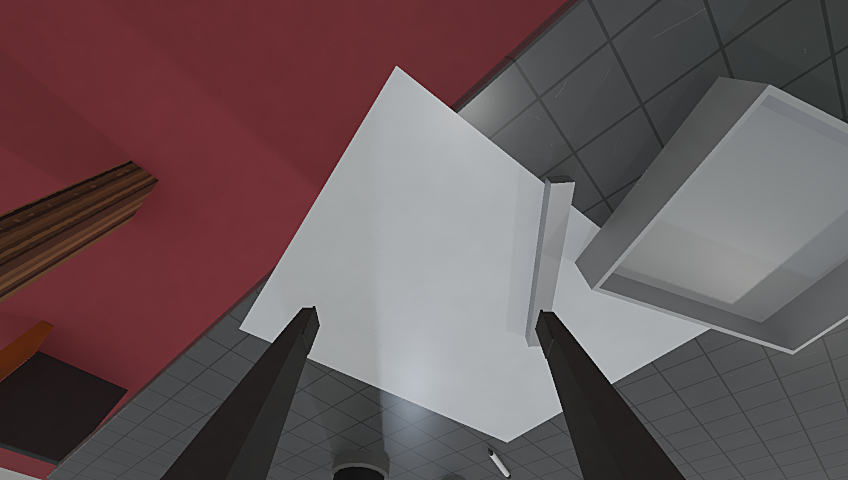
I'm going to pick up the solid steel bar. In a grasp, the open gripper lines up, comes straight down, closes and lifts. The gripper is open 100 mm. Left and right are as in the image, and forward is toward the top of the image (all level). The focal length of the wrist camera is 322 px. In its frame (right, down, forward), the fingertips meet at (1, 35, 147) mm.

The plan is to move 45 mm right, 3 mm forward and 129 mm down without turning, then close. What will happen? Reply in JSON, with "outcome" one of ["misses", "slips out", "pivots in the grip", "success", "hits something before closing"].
{"outcome": "hits something before closing"}
